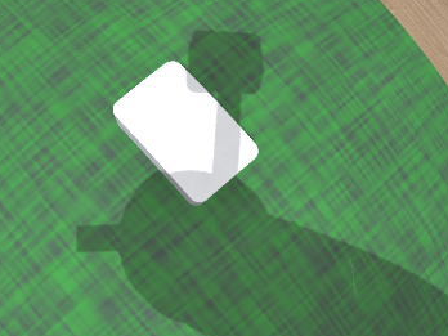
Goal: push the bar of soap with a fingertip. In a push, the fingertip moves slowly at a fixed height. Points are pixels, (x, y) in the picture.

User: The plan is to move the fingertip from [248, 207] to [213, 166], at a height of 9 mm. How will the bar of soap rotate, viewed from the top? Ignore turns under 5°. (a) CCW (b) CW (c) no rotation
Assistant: c
